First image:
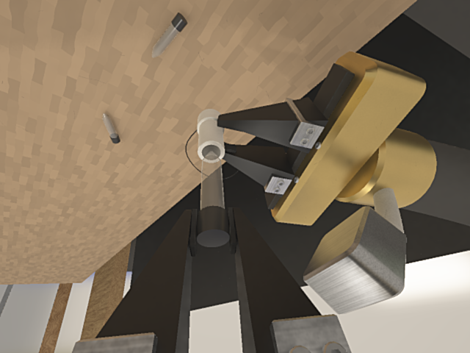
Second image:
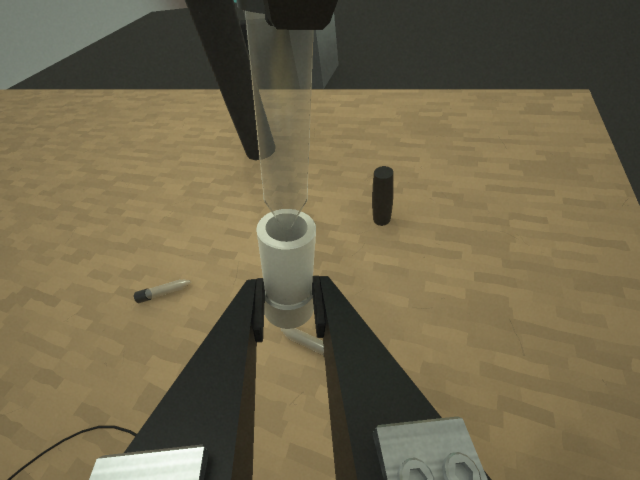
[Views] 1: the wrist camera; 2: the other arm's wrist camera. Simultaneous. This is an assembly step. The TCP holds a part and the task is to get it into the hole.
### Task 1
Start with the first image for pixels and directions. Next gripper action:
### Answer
It's lined up and straight, so slide it straight in.
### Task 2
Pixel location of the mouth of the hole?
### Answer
(211, 152)
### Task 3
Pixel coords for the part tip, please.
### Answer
(211, 152)
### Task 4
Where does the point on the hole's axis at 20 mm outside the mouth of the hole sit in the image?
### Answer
(211, 172)
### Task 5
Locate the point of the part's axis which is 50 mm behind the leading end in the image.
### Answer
(212, 214)
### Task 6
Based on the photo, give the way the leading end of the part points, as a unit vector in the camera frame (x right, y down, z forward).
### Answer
[-0.10, -0.67, 0.73]
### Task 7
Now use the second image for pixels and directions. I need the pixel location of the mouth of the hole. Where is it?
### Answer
(286, 226)
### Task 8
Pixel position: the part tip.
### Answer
(286, 226)
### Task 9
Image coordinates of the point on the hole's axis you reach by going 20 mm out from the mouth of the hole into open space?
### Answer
(284, 167)
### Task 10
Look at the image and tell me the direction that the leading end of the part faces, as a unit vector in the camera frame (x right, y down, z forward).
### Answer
[-0.06, 0.70, 0.71]
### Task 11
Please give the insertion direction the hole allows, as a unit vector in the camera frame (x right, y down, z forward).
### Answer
[-0.06, 0.70, 0.71]
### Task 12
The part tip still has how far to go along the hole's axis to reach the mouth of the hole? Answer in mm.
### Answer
0 mm
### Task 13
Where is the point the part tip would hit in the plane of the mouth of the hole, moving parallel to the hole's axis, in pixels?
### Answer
(286, 226)
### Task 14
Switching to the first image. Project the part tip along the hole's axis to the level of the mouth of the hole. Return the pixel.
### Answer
(211, 152)
